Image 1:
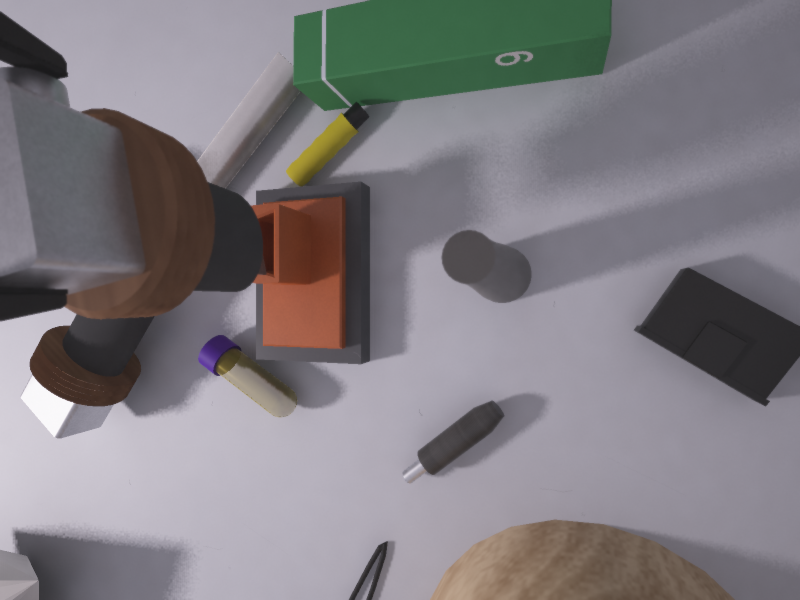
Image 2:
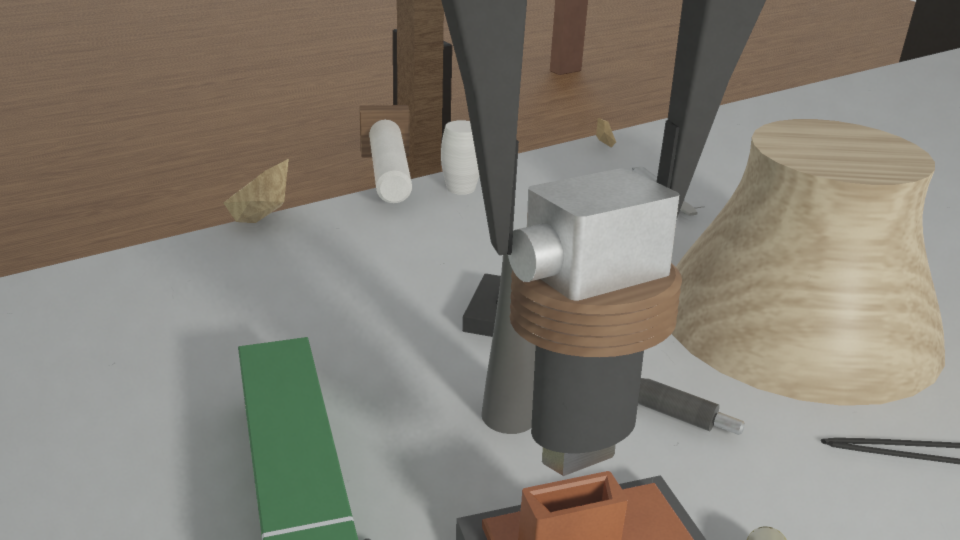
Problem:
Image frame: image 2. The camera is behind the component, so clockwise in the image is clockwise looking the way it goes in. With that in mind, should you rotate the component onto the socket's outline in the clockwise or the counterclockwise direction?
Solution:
Rotate it in the clockwise direction.
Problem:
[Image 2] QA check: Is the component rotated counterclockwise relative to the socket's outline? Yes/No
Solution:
Yes
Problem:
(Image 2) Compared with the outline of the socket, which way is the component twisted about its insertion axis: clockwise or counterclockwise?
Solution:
It's twisted counterclockwise.
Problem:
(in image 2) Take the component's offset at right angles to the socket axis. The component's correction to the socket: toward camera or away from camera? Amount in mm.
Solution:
Toward camera, 3.1 mm.
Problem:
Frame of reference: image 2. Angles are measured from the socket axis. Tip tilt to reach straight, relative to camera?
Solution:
4° away from the camera.
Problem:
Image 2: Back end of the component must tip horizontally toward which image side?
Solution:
Right
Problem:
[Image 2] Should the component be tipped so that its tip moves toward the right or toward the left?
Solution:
Its tip should move toward the left.
